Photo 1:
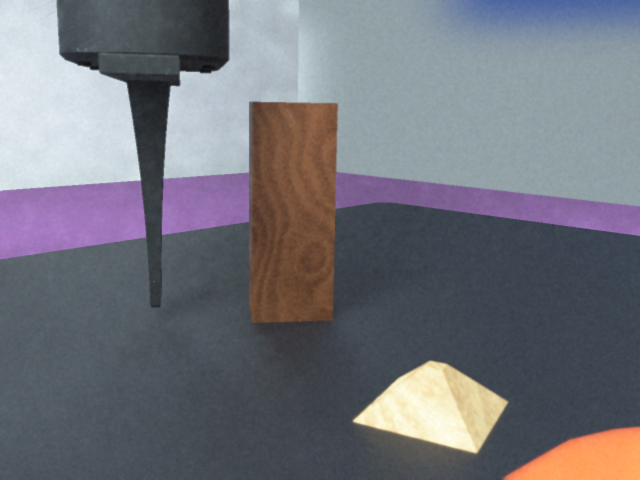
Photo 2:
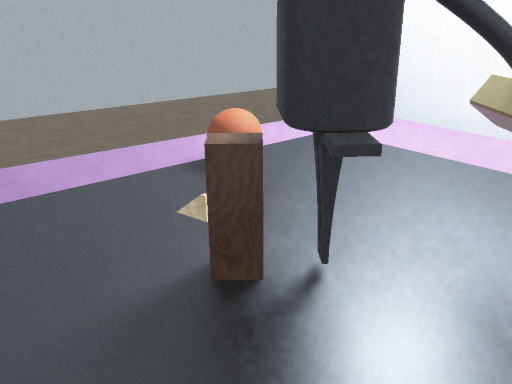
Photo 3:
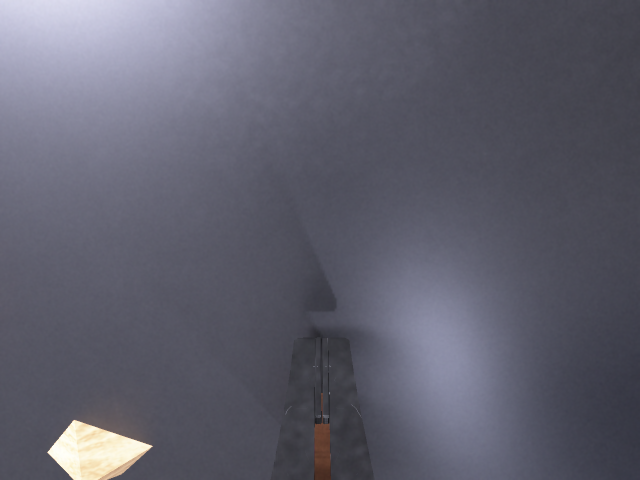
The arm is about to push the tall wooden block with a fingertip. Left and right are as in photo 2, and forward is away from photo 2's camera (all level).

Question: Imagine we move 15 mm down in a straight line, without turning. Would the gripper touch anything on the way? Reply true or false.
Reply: true
